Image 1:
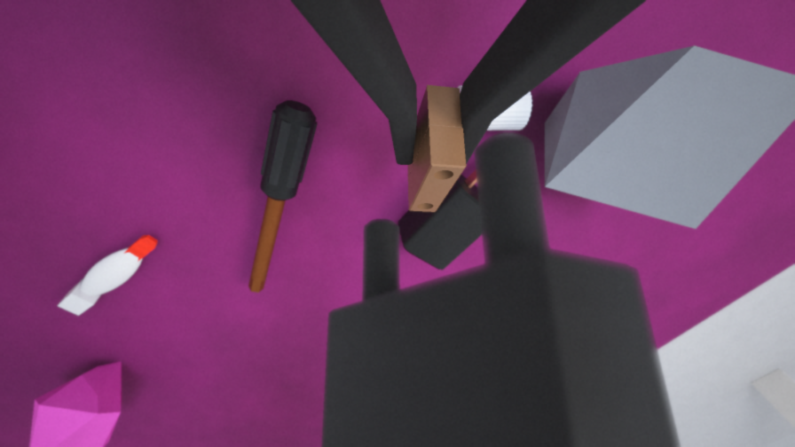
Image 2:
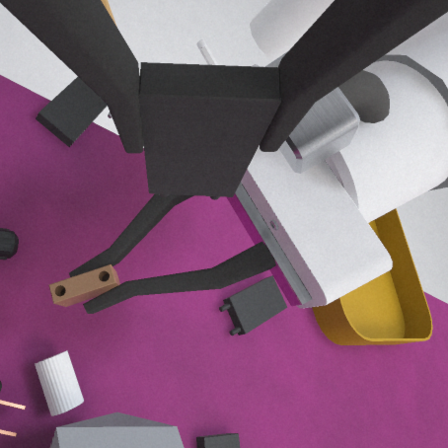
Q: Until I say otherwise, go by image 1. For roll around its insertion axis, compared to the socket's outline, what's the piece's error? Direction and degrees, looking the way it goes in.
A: Clockwise 21°
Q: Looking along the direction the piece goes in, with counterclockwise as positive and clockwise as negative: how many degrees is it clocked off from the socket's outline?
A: -21°
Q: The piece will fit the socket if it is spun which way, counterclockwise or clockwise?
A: counterclockwise
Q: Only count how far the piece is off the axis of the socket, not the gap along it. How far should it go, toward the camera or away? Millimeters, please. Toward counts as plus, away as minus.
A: -57 mm
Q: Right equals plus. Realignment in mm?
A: 1 mm
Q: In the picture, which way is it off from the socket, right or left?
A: left
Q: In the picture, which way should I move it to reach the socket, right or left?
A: right
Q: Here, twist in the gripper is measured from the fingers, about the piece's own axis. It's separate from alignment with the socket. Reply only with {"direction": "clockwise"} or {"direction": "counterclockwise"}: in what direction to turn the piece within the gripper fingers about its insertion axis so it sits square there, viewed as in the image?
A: {"direction": "counterclockwise"}
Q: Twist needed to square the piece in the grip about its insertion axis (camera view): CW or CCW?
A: CCW
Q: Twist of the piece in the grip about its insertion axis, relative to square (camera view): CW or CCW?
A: CW
